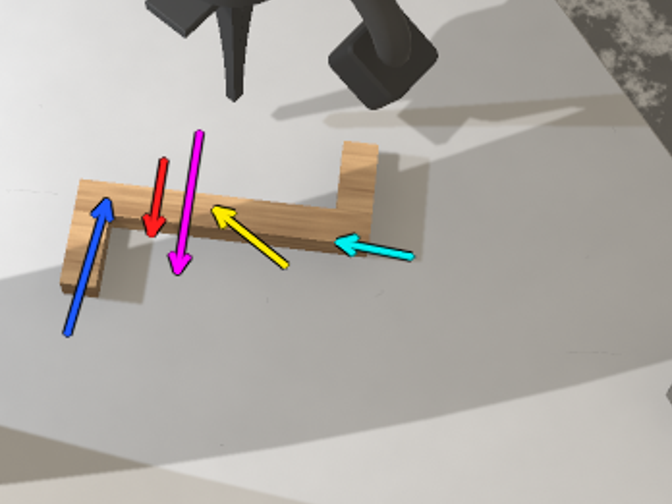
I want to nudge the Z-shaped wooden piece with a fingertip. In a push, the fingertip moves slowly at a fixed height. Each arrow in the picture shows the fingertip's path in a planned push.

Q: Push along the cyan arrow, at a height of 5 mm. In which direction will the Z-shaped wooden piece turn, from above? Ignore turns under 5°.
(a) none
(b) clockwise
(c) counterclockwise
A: a
